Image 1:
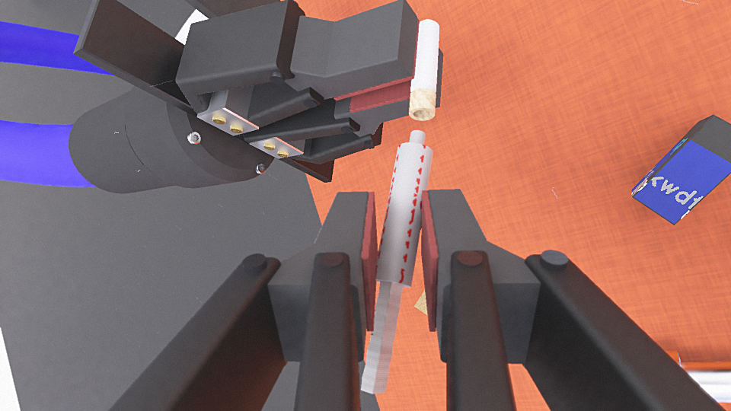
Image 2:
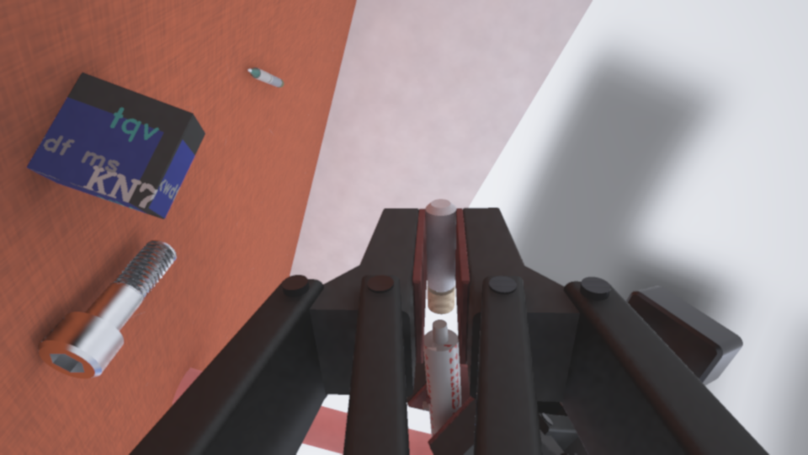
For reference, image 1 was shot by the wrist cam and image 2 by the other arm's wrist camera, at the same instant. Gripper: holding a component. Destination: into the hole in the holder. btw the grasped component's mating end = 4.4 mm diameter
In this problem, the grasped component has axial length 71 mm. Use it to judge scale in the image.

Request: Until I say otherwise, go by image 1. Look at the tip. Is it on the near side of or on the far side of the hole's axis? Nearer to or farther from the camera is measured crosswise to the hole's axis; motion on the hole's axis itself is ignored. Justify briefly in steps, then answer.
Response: Image 1: tip at (418, 133), hole at (421, 114)
Image 2: tip at (439, 323), hole at (441, 305)
Let g be the gap along the axis, d the offset away from image 1's camera, and s the offset to the right in image 1
s ≈ -0.7 mm
In image 1 it looks 5.6 mm out along the axis: 0.87 g + 0.5 d = 5.6
In image 2 it looks -0.4 mm across the axis (right is positive): -0.88 d - 0.48 s = -0.4
Solving: g = 6.0 mm, d = 0.8 mm
Answer: Far side

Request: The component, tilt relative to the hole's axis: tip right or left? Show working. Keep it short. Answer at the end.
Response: Tip at (418, 133)
50 mm back along its center line: (388, 304)
If it were straight, that would be at (406, 307)
The difference has a component of 18.8 px left
At about 3.86 px/mm, that's 18.8 / 3.86 = 4.9 mm
Its tail end leans asin(4.9 / 50) = 6° that way, so its tip points right
Answer: Right
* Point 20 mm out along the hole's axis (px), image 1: (417, 177)
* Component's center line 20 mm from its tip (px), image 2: (443, 377)
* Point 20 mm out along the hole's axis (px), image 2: (441, 356)
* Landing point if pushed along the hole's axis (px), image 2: (439, 307)
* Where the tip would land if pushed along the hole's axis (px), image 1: (419, 115)

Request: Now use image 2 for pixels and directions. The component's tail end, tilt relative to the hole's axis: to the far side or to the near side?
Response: Near side

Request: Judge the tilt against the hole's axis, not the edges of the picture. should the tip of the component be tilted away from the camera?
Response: no
